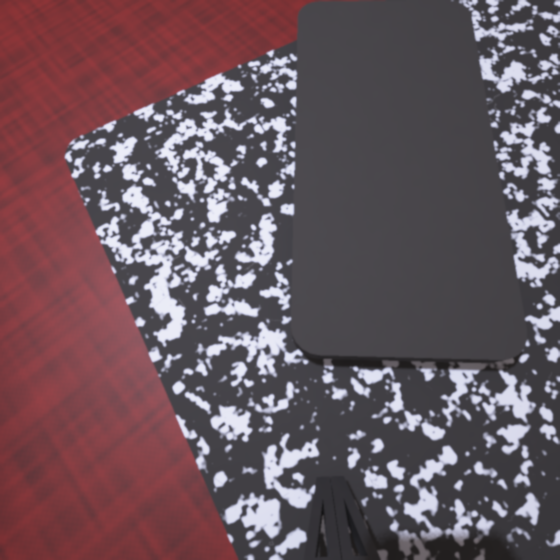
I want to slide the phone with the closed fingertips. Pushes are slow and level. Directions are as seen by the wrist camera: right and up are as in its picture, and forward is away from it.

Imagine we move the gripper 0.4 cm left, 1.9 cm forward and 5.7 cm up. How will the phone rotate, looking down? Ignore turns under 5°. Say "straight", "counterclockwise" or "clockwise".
clockwise

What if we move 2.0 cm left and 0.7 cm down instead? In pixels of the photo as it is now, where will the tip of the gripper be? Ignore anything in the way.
(263, 506)

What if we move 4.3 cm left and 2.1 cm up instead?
(186, 414)
